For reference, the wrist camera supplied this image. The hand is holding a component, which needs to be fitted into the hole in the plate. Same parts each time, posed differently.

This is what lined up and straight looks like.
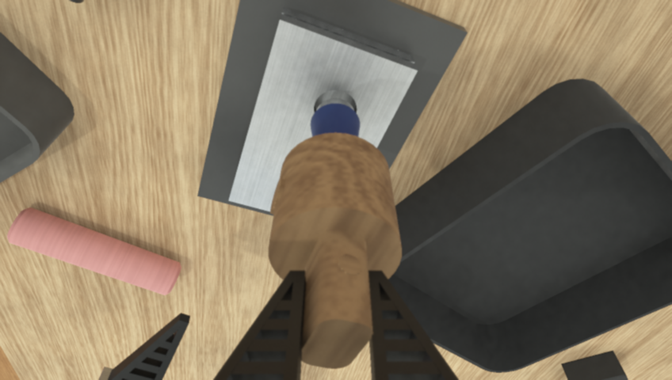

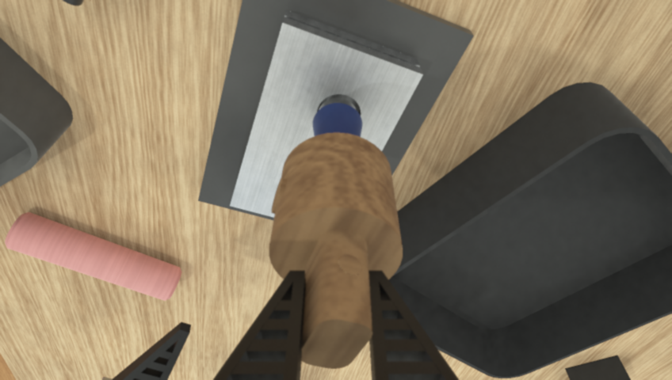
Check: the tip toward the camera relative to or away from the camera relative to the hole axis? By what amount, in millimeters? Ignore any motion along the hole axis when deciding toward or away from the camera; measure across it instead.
0 mm
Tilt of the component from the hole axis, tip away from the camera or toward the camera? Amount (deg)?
0 deg
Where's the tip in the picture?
x=337, y=114
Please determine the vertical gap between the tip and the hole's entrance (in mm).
0 mm

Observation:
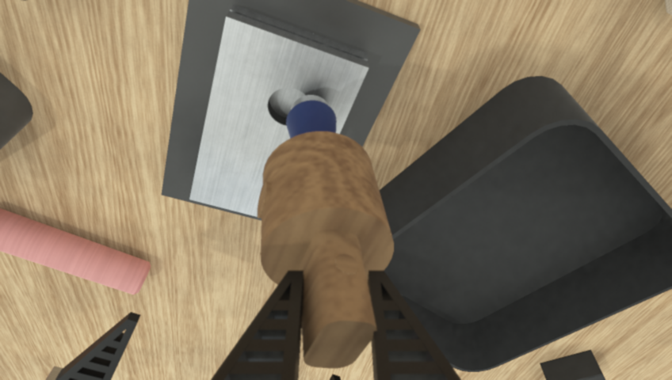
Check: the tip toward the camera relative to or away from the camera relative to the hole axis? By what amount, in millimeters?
toward, 2 mm
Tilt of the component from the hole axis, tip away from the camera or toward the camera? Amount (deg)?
0 deg
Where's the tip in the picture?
x=310, y=111
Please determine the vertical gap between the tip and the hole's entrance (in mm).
5 mm
